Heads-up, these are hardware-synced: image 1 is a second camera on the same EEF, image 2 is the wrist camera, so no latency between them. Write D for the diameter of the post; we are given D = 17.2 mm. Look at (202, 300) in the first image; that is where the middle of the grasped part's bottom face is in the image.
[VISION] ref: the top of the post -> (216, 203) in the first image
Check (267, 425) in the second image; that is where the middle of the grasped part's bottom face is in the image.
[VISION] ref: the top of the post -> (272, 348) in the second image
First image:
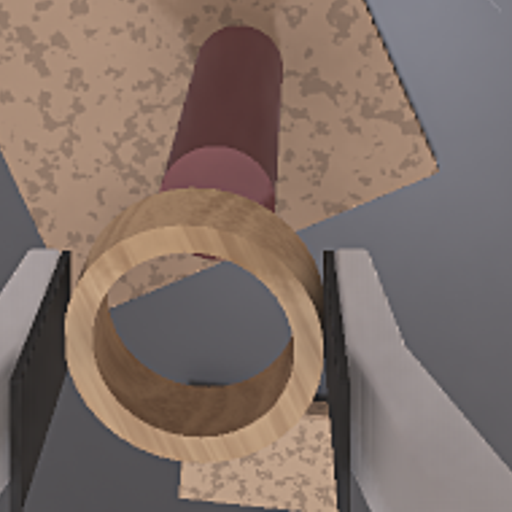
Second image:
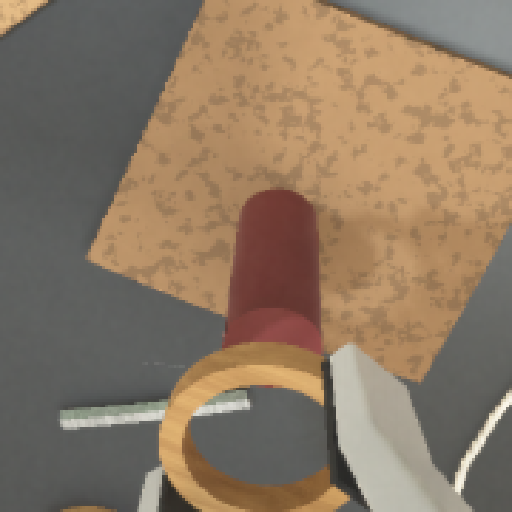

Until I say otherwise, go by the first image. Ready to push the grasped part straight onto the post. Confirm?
No. Tilt the grasped part's tail end 5° toward the camera, pivoting on its leading end. Then guide it straight on.
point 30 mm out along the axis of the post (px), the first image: (196, 325)
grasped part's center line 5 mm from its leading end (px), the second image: (265, 440)
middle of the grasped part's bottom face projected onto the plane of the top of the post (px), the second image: (270, 347)
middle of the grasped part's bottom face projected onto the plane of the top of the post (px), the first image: (217, 205)
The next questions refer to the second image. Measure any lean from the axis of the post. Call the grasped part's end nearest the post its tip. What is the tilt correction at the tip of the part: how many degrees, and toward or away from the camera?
5° toward the camera
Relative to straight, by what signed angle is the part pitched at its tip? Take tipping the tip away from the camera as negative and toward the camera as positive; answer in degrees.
-5°
